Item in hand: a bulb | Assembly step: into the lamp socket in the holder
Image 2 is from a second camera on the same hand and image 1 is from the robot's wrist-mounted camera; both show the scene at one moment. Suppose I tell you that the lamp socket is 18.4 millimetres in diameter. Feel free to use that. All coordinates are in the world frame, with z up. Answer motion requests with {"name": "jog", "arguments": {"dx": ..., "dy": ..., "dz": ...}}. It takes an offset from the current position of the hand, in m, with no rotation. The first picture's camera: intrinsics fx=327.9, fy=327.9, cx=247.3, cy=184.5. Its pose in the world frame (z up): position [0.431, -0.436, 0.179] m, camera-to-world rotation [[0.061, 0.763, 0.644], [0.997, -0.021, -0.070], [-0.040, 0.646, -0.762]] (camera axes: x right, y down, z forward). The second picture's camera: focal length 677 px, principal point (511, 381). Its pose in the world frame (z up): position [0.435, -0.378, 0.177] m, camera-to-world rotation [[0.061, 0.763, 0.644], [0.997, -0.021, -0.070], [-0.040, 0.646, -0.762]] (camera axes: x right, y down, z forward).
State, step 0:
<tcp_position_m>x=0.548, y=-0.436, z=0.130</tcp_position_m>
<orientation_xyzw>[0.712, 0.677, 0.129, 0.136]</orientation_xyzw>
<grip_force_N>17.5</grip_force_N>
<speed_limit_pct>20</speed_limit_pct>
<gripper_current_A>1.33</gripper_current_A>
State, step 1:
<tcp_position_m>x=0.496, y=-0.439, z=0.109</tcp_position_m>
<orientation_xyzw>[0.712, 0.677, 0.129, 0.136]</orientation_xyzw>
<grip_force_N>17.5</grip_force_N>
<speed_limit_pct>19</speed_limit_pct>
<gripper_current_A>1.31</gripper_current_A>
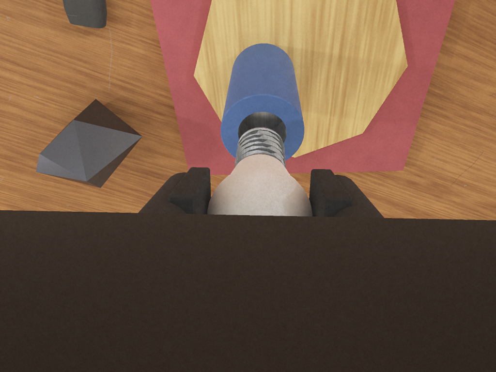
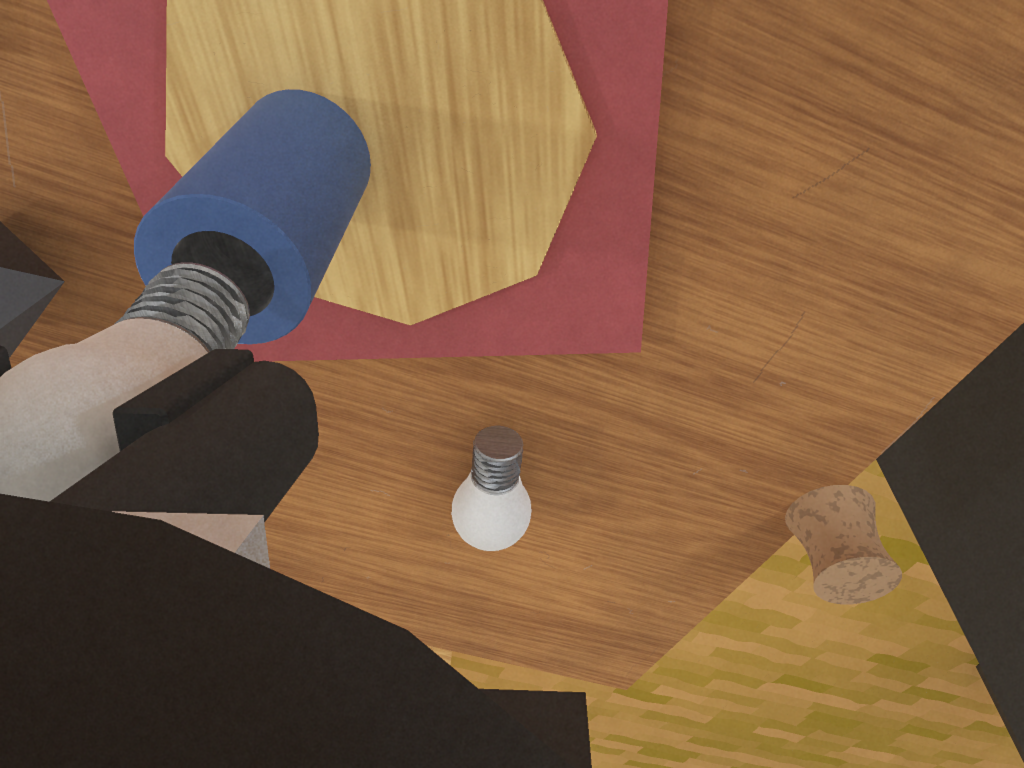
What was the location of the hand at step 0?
x=0.548, y=-0.436, z=0.130

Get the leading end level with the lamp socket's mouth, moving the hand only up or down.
{"name": "jog", "arguments": {"dx": 0.000, "dy": 0.000, "dz": -0.008}}
